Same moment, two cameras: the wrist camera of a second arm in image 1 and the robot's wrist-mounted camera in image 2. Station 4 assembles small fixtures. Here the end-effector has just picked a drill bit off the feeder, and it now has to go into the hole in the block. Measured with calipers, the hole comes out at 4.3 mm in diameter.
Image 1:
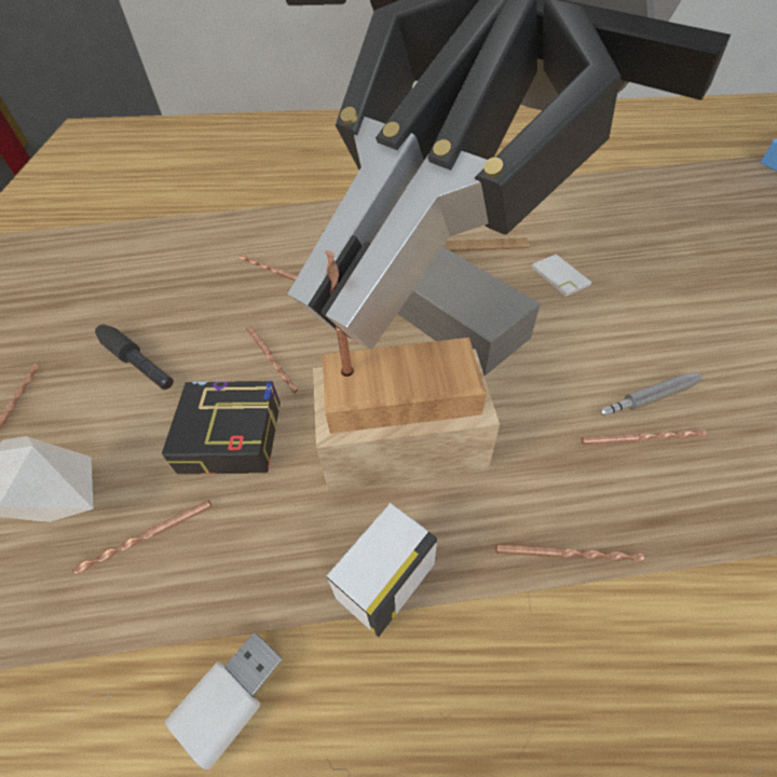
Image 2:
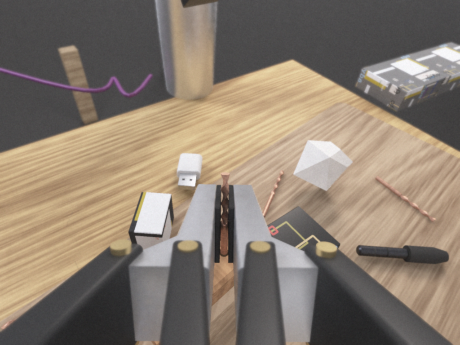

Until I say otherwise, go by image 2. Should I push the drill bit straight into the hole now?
Not yet. Swing the drill bit's rear end 2° right, pivoting on its leading end. Then slide it straight in.
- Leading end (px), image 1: (347, 370)
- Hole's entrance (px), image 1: (347, 371)
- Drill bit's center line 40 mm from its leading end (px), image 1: (333, 278)
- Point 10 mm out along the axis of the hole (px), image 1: (344, 350)
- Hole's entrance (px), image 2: (224, 252)
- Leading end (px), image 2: (224, 252)
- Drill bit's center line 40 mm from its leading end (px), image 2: (224, 190)
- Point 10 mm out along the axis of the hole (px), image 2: (225, 239)
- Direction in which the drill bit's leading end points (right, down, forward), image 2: [-0.02, 0.73, 0.68]
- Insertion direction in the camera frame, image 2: [-0.06, 0.71, 0.71]
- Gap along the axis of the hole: 0.0002 m
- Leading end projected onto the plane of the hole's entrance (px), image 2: (224, 252)
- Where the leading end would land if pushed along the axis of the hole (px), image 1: (347, 371)
